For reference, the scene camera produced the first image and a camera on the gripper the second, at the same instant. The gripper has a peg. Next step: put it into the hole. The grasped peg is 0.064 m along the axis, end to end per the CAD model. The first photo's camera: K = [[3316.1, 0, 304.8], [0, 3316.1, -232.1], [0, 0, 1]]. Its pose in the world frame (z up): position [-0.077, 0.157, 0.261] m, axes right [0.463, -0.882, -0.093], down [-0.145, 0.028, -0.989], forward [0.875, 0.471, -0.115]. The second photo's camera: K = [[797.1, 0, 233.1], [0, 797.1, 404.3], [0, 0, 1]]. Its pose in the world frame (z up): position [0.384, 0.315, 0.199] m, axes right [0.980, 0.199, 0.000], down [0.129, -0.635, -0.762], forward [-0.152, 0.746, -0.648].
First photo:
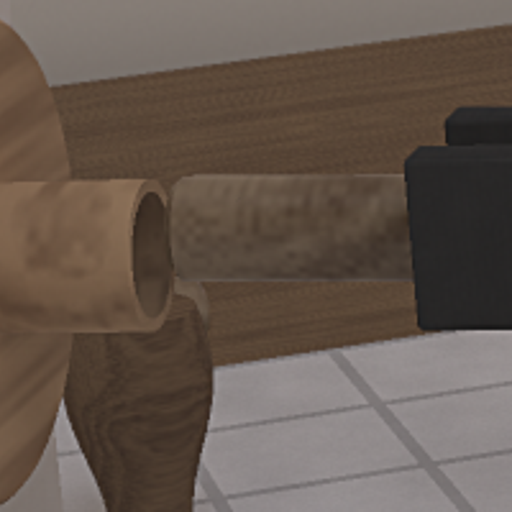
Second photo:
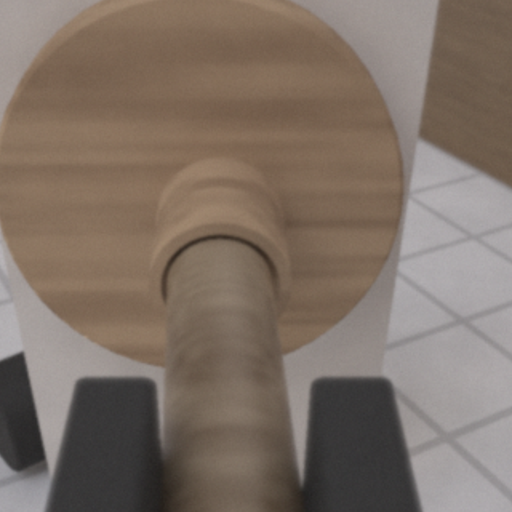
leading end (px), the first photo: (176, 229)
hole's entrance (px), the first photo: (152, 254)
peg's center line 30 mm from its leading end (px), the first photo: (362, 228)
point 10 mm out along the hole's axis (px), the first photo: (212, 253)
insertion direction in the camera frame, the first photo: [-0.96, 0.06, 0.27]
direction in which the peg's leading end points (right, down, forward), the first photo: [-0.97, 0.04, 0.24]
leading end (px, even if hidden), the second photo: (219, 280)
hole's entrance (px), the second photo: (220, 287)
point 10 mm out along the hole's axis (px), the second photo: (220, 321)
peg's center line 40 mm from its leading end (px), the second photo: (229, 460)
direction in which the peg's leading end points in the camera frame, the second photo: [-0.04, -0.67, 0.74]
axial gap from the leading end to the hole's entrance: 4.5 mm
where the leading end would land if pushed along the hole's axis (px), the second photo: (219, 266)
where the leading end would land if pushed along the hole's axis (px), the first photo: (149, 229)
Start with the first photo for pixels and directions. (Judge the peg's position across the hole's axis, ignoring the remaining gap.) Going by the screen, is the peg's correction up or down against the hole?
The correction is down on the screen.
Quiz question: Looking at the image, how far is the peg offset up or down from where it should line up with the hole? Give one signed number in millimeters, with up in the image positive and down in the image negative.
+4.0 mm
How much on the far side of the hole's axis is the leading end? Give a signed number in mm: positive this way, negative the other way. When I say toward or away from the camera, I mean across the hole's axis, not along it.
-1.2
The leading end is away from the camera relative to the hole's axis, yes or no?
no
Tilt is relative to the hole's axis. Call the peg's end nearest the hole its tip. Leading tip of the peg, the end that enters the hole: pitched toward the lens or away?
Toward the lens
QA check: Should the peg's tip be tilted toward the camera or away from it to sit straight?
The tip should be tilted 2° away from the camera.
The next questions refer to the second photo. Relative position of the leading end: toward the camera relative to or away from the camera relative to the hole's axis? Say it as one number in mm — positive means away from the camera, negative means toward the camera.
-4.1
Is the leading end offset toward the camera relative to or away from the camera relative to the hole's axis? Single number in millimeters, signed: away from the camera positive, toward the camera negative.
-4.1
